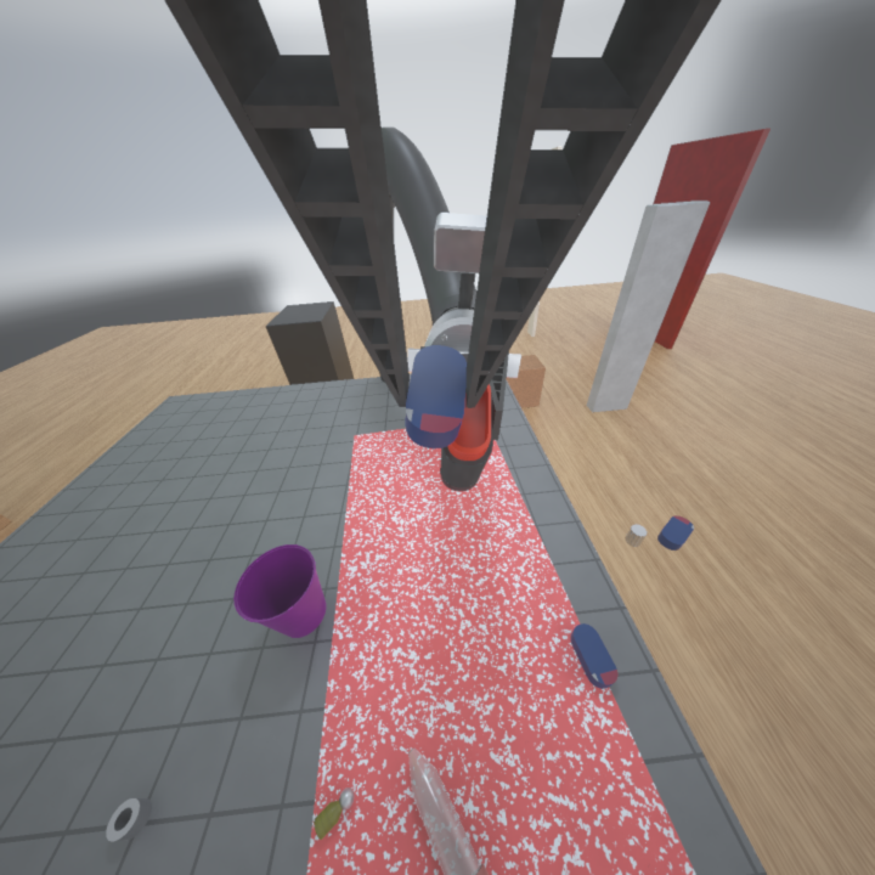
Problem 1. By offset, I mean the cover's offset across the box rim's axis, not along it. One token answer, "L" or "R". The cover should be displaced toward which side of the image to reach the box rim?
R
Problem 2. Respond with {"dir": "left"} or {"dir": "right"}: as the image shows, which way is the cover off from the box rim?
{"dir": "left"}
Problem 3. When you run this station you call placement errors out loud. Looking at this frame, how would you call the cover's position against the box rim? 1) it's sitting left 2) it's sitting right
1
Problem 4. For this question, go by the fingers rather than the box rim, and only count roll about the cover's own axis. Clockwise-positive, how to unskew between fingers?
-5°
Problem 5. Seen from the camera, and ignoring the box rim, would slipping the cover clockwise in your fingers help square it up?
No
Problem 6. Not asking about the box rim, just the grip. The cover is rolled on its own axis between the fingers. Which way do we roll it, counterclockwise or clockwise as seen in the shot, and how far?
Counterclockwise, 5°
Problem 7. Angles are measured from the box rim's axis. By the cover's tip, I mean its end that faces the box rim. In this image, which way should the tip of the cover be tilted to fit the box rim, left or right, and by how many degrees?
Right, 5 degrees
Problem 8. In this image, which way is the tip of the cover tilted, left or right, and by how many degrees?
Left, 5 degrees
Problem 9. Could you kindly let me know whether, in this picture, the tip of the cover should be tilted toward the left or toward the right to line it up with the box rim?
The tip should be tilted toward the right.
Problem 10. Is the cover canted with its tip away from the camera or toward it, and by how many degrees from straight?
Tip toward the camera, 7°
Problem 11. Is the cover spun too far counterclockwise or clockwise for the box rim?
Clockwise
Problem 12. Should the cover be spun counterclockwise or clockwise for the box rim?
Counterclockwise
